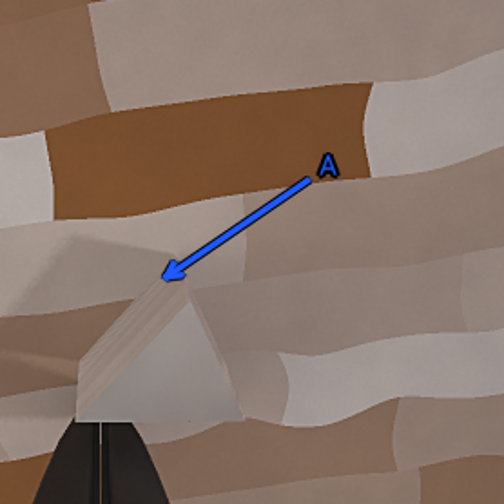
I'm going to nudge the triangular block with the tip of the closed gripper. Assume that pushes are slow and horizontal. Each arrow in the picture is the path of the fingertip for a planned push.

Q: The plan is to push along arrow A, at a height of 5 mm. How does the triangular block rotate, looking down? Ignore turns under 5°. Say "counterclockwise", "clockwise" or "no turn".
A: counterclockwise
